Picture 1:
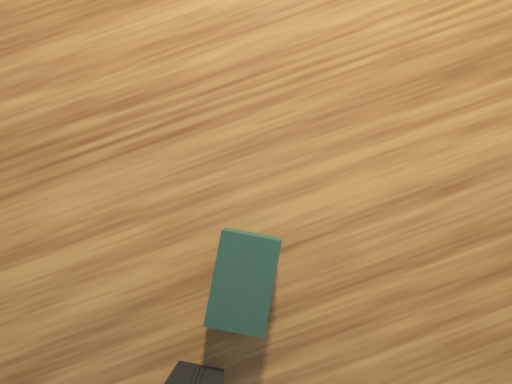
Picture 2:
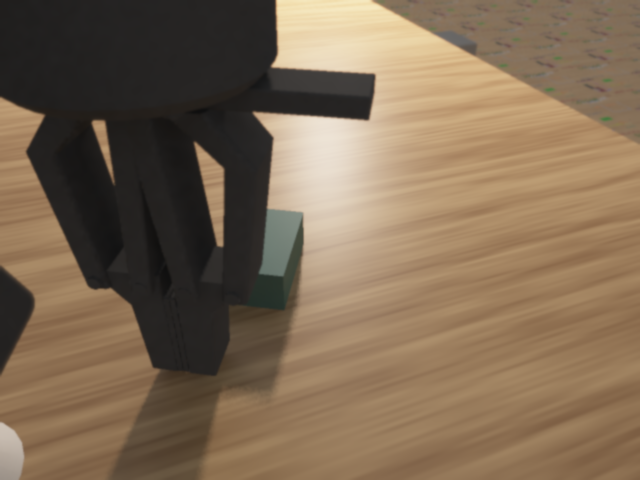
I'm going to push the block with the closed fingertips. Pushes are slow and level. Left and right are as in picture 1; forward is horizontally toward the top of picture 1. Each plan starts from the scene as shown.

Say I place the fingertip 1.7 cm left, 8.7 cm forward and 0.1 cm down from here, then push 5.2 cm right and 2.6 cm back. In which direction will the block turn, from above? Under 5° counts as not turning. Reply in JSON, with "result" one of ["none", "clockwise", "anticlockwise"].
{"result": "clockwise"}

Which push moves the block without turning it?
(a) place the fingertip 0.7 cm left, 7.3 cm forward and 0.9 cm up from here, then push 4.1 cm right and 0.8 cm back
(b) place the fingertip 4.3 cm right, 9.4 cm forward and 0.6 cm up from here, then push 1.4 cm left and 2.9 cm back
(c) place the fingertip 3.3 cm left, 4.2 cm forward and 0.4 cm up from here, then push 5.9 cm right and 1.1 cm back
(b)

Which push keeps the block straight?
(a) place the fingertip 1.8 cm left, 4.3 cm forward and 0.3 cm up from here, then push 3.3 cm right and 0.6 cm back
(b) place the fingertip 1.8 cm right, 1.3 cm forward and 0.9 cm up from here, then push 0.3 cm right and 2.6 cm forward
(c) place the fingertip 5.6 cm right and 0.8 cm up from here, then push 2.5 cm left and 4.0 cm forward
(b)

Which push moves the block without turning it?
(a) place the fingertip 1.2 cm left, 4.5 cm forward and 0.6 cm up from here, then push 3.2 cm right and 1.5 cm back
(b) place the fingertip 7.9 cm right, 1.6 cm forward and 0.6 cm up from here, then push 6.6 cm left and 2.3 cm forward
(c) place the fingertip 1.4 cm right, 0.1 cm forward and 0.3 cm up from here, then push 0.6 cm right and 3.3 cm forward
(c)

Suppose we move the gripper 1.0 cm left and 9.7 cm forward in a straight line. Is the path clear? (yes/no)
no

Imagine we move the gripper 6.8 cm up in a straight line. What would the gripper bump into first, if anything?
Nothing
